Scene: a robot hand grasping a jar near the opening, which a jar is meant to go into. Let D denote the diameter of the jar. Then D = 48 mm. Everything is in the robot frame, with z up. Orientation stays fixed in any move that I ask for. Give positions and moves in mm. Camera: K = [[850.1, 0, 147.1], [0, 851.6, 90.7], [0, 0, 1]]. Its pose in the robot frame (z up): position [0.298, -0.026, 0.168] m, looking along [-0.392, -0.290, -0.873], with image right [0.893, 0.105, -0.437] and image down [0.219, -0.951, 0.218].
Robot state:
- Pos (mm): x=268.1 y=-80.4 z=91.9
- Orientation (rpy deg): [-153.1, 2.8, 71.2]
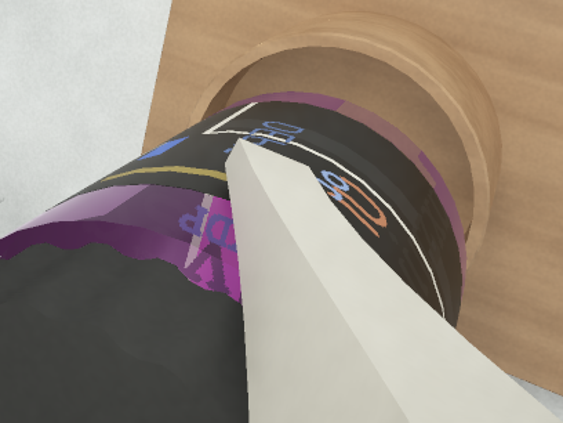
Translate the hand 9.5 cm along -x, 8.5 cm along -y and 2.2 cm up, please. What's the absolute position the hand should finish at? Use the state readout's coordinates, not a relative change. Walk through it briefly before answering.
Now at x=268.1 y=-80.4 z=91.9
Move by x=-95.0 y=-85.0 z=22.0
x: 268.1 - 95.0 = 173.1
y: -80.4 - 85.0 = -165.4
z: 91.9 + 22.0 = 113.9
Answer: x=173.1 y=-165.4 z=113.9
